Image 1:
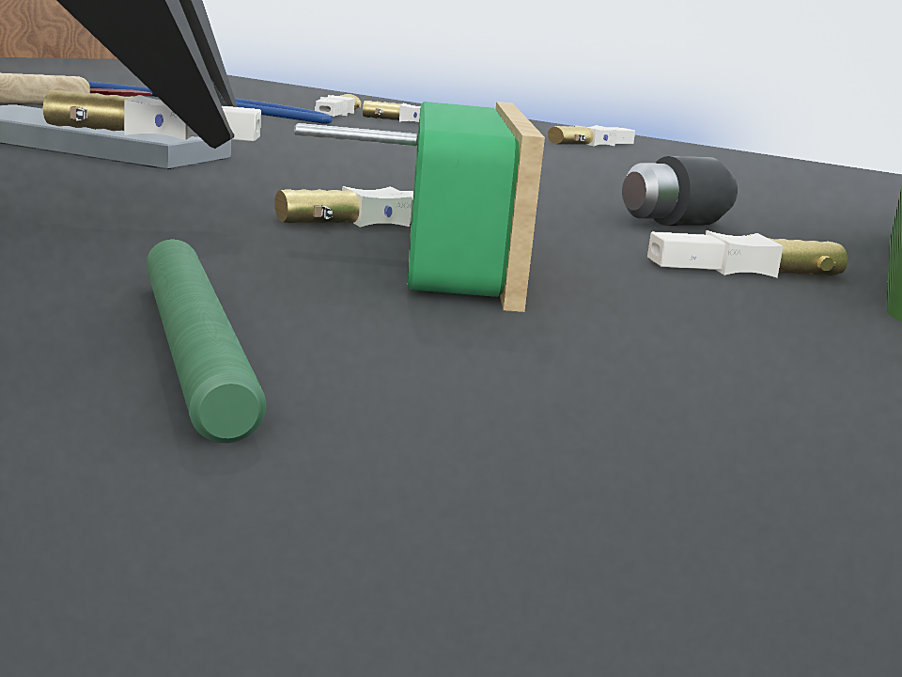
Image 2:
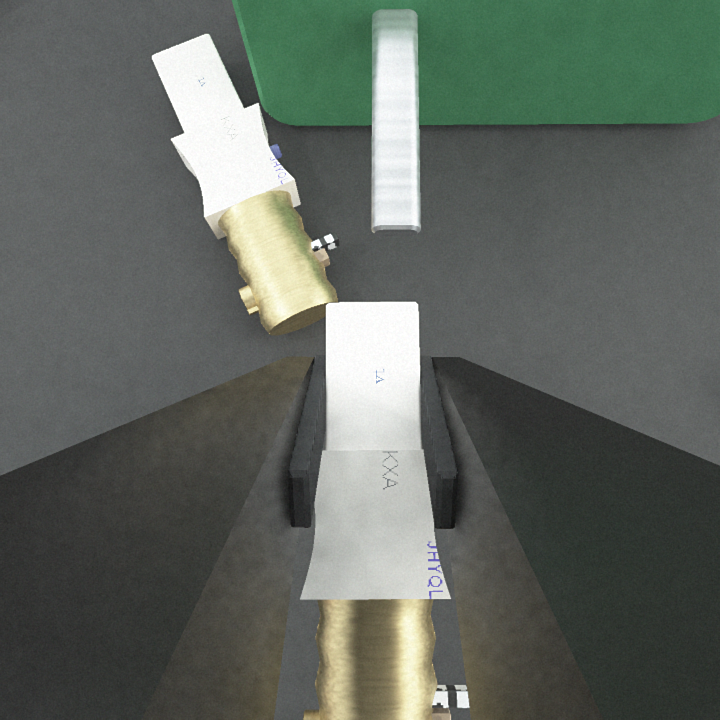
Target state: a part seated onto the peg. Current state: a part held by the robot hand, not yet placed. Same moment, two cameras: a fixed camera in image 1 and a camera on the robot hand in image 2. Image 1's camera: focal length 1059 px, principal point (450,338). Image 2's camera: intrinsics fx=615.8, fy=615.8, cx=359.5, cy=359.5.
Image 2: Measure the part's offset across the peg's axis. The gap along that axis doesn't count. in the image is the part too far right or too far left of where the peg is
too far left
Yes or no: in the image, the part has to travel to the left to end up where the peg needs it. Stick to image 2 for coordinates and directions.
No
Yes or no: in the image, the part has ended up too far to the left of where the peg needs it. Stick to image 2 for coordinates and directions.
Yes
